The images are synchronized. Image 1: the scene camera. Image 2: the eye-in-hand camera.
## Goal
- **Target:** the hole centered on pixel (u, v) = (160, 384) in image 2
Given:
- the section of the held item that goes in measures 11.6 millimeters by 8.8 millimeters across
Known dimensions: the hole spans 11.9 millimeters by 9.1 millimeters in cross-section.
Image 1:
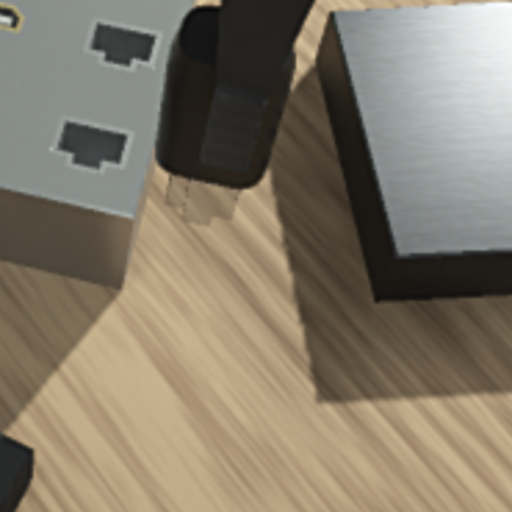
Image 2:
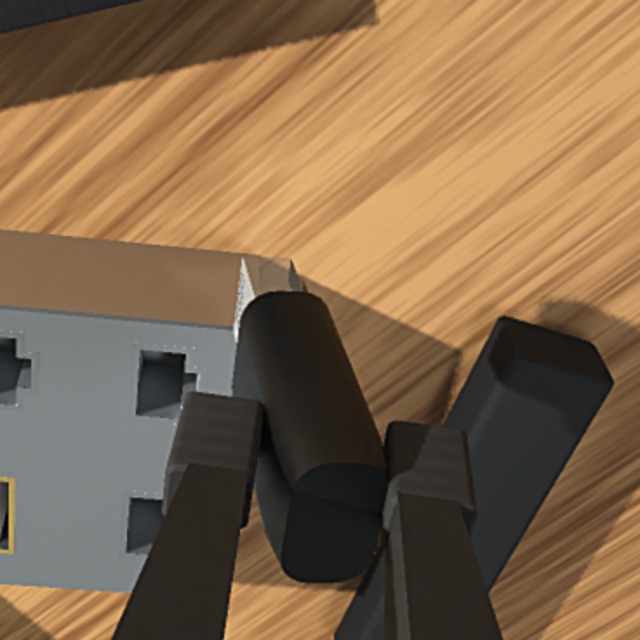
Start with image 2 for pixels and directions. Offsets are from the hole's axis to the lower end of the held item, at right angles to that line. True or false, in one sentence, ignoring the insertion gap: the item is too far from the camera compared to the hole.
False, it is not too far from the camera.
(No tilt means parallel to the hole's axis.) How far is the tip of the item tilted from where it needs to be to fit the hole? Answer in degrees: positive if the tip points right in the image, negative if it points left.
-8°
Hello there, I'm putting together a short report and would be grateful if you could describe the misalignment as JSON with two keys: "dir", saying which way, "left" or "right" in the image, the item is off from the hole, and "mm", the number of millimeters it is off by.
{"dir": "right", "mm": 14}
